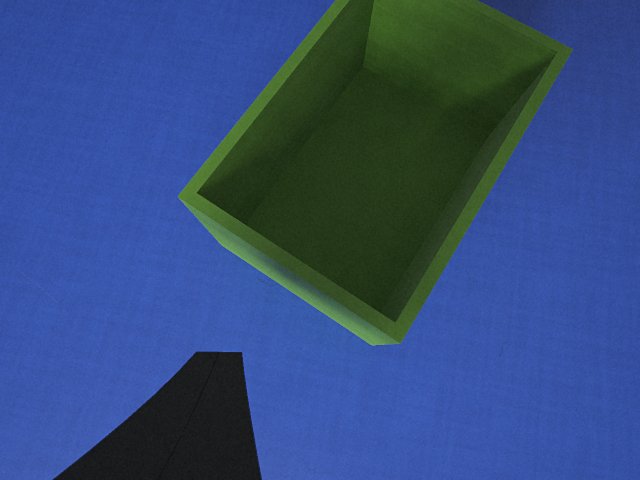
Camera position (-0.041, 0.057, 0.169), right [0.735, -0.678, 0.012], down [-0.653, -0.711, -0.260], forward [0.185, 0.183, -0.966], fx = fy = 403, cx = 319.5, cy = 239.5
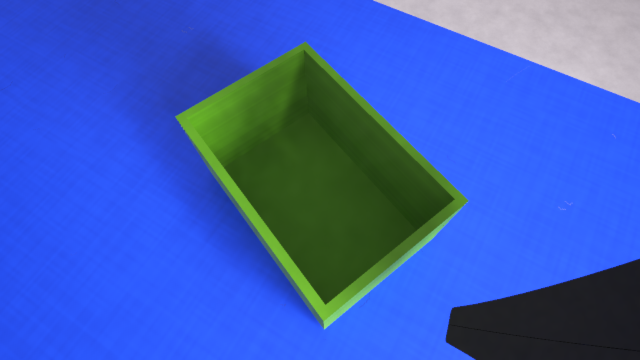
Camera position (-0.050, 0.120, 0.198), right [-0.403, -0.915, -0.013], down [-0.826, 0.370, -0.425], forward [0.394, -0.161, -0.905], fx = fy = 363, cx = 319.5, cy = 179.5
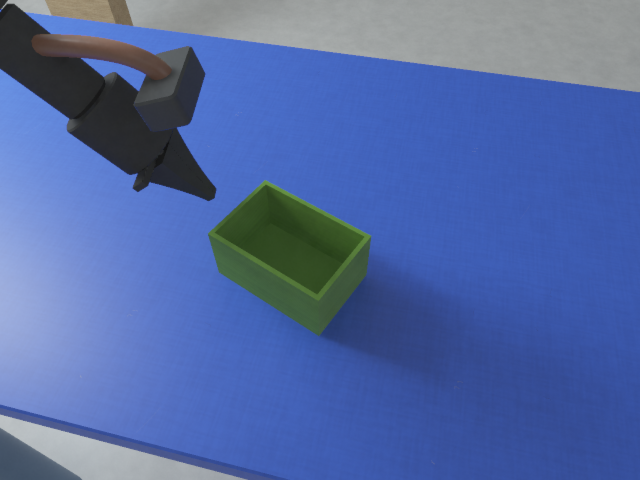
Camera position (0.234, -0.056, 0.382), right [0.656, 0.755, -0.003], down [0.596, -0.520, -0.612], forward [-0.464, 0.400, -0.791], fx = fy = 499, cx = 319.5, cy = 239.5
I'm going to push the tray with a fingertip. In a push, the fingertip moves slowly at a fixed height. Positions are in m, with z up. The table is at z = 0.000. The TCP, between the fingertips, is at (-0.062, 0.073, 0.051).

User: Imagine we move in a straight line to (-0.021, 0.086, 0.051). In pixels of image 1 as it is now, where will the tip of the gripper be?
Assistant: (298, 232)

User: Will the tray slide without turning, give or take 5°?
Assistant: Yes

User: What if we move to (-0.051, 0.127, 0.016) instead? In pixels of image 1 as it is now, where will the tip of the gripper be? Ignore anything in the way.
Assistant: (176, 230)
